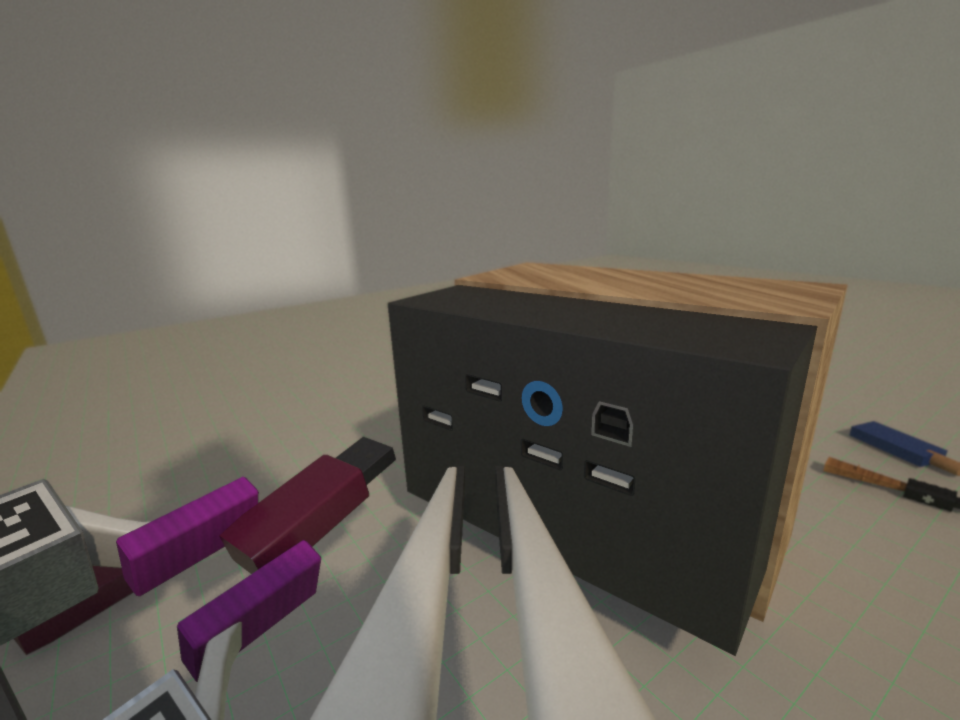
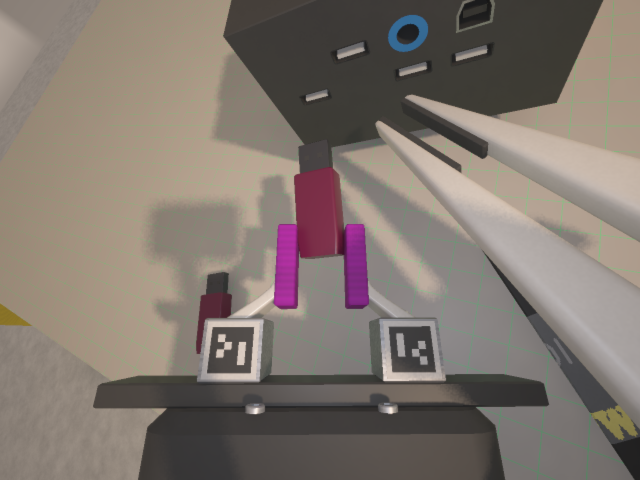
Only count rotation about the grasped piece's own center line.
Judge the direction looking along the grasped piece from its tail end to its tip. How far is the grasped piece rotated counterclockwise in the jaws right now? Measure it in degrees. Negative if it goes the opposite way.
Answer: 22
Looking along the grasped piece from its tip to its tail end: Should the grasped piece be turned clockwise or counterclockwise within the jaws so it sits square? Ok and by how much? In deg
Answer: 22° counterclockwise
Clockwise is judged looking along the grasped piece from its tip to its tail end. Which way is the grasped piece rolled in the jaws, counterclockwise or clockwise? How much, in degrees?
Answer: 22° clockwise
